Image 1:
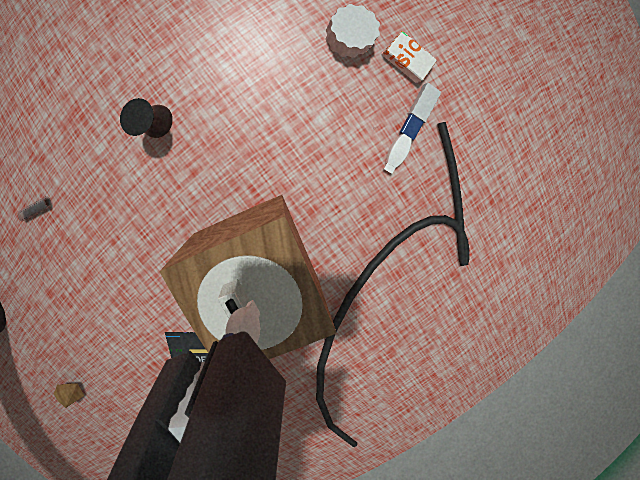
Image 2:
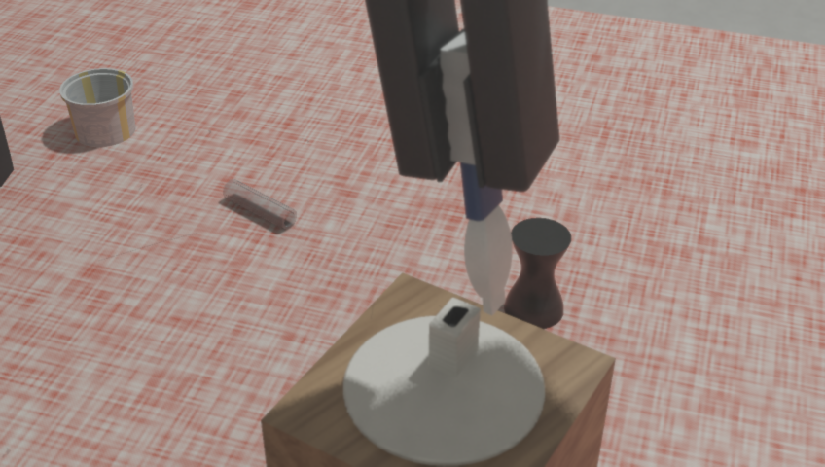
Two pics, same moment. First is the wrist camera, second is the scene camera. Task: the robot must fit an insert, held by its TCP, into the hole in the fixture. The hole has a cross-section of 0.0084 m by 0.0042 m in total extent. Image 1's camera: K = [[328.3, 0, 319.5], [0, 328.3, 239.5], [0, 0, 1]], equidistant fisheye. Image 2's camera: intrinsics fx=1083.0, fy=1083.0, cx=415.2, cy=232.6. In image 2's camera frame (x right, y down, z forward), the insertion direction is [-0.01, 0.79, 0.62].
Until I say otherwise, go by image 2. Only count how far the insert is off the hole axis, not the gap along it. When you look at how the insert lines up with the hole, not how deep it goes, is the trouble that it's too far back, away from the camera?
No

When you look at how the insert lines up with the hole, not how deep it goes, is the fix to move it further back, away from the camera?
Yes

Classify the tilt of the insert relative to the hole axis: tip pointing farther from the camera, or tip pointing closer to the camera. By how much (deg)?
7° closer

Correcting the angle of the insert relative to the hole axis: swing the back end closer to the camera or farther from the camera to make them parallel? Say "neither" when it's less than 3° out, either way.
closer

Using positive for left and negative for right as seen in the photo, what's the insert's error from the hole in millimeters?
-10.1 mm

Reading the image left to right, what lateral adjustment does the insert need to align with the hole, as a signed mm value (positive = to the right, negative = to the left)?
-10.1 mm

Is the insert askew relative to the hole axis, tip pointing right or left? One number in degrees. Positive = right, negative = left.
7

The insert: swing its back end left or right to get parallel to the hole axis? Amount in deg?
7° right

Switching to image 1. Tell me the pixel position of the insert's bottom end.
[253, 307]

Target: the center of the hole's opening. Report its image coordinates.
[232, 307]

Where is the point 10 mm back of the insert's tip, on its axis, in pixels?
[248, 319]

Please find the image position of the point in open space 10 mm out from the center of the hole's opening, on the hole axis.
[229, 318]

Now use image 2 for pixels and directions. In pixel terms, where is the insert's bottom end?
[493, 307]

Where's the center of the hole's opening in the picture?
[454, 315]

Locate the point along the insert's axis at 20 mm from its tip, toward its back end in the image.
[487, 241]

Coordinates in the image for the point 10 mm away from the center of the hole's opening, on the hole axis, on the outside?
[456, 287]

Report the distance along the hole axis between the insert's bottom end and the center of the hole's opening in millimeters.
8.7 mm

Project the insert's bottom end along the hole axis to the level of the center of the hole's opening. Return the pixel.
[492, 331]

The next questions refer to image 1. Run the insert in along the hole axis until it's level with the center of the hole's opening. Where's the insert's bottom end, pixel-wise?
[254, 298]

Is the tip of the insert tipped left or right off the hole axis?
right

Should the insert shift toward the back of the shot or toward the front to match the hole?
Toward the back
